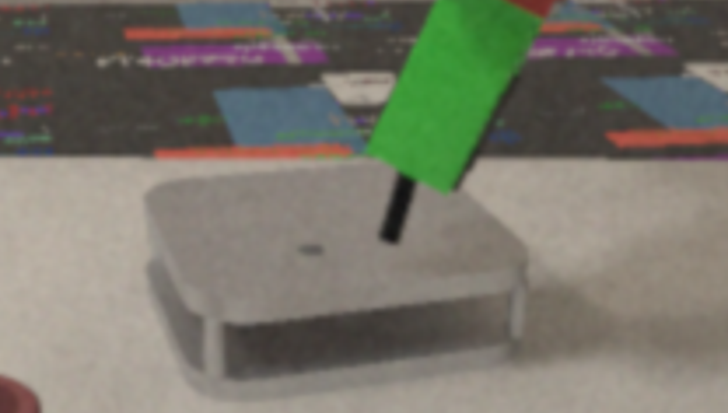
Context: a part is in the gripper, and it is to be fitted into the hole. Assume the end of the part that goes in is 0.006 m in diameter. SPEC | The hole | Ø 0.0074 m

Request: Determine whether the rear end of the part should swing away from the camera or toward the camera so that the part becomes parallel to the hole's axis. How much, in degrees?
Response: Unclear from this view: somewhere between 11° toward and 20° away. I'd look again from closer, or from another side.

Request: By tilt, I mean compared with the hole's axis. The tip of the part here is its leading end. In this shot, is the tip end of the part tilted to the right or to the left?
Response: It's tilted to the left.

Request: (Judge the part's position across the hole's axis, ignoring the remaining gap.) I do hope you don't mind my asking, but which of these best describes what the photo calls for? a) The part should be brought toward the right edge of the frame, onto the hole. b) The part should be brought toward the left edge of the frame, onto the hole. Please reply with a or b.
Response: b

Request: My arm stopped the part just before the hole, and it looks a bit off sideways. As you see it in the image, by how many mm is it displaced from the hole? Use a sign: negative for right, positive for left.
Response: -19.0 mm

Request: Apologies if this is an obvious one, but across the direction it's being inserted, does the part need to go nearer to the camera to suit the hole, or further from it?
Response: further

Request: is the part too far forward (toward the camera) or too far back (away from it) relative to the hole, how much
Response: too far forward, 13.4 mm

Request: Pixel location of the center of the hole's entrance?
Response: (312, 250)

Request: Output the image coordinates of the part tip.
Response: (388, 239)

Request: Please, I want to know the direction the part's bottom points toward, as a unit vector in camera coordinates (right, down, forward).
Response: [-0.27, 0.91, 0.33]

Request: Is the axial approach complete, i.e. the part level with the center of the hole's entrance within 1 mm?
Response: no

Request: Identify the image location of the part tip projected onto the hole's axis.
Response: (313, 216)
